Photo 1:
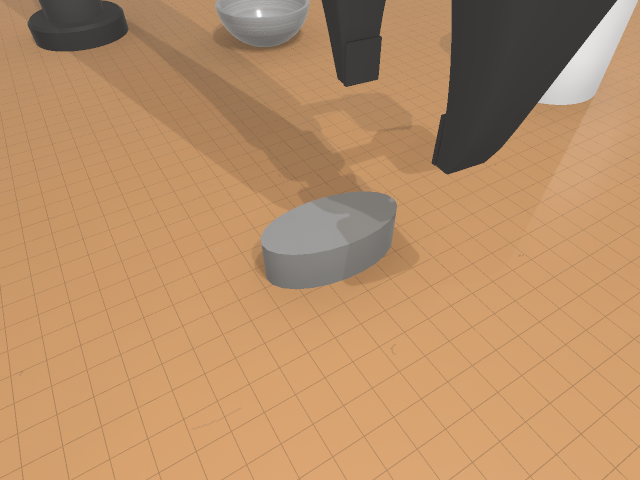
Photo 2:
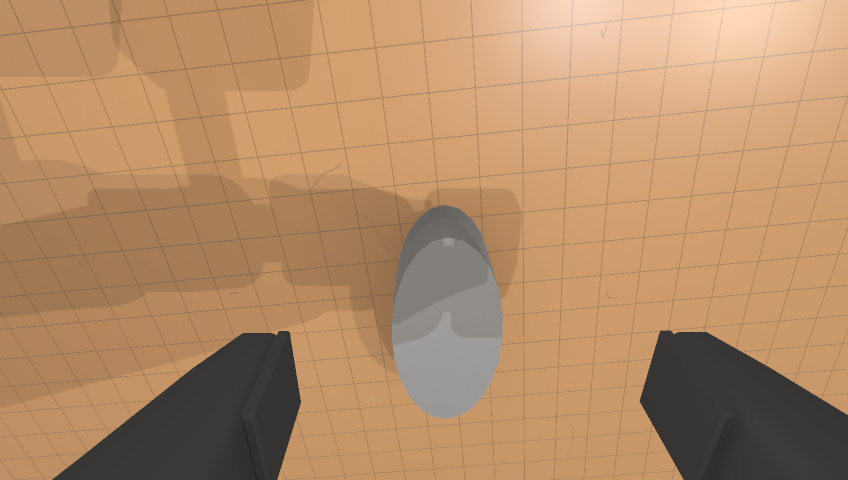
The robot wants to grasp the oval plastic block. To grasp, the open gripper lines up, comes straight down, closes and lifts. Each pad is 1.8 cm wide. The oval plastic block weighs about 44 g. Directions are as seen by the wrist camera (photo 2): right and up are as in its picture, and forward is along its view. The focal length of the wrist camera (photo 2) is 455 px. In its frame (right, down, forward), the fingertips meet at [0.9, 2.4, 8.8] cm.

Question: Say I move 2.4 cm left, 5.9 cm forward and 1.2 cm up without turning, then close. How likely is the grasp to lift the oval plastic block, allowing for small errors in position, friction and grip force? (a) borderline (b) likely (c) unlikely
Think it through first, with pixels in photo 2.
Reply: Open fingertips: [274, 278] and [485, 278]
Their height above the table: 1.5 cm
Way in: a finger hits the oval plastic block at [496, 282].
Answer: c
